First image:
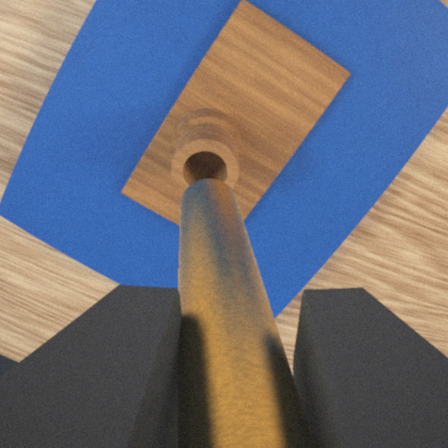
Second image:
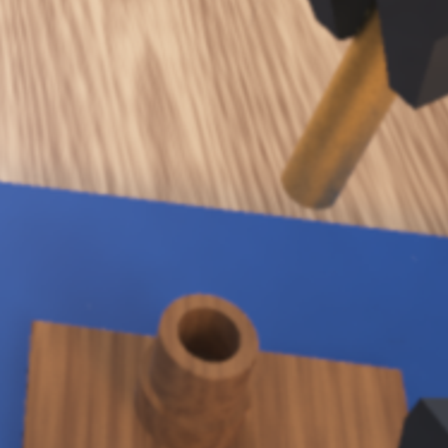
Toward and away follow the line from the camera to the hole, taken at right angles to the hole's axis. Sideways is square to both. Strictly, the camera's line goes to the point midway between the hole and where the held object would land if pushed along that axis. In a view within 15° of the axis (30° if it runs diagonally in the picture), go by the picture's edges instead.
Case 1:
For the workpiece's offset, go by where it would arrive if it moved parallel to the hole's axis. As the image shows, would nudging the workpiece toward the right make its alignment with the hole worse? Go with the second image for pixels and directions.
Yes

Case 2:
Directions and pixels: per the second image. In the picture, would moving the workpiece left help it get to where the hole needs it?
Yes

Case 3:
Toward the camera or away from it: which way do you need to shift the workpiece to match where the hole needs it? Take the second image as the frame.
Toward

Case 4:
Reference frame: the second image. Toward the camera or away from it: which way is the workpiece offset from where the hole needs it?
Away

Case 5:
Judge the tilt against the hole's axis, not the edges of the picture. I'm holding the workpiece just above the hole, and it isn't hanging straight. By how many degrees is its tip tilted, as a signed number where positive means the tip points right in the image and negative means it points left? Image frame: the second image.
-7°

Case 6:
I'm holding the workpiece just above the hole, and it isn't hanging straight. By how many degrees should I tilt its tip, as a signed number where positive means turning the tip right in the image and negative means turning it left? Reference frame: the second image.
7°

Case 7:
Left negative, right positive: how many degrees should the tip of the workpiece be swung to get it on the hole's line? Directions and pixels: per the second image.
7°
